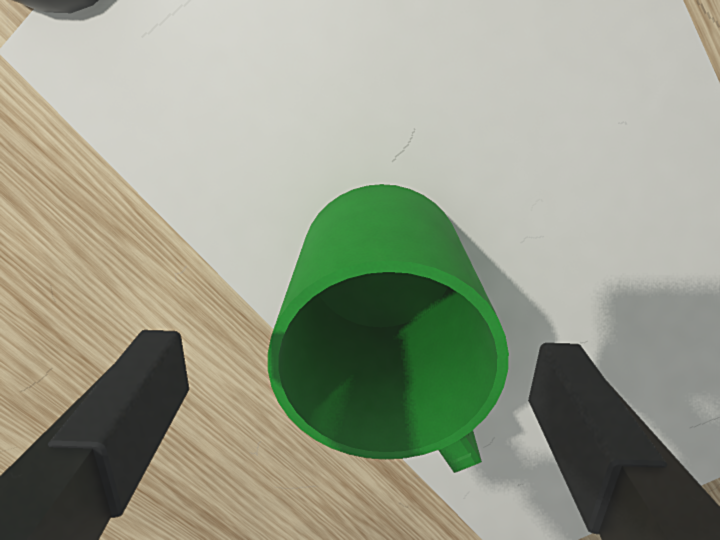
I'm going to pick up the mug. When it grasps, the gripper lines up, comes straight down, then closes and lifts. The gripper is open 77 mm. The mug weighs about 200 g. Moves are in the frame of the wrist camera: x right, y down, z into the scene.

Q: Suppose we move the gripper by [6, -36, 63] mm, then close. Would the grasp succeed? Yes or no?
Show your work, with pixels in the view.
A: Open fingertips: [267, 226] and [483, 232]
Their height above the table: 49 mm
Way in: clear.
The fingers overlap it by 37 mm from their tips.
They meet a corner or a slope.
That's too steep for friction to hold.
Answer: No
